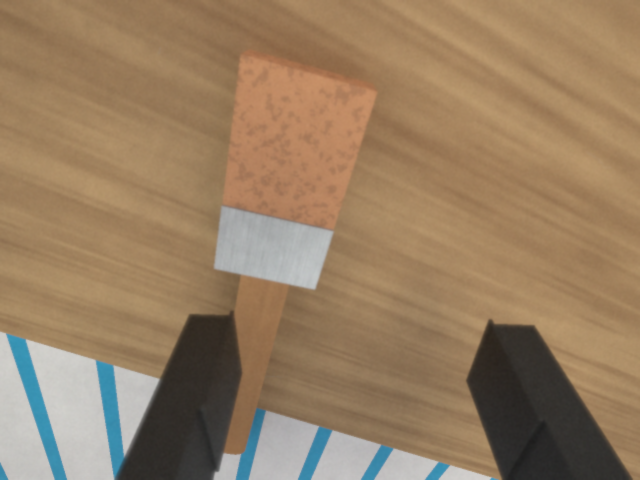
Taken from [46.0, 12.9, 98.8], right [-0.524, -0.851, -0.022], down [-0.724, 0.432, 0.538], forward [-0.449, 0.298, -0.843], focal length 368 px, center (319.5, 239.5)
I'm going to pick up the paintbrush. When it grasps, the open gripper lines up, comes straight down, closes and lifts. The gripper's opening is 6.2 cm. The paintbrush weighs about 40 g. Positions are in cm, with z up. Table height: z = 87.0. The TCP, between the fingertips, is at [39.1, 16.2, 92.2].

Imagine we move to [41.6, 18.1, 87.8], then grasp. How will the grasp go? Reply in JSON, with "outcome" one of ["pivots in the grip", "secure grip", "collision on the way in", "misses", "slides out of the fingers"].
{"outcome": "secure grip"}
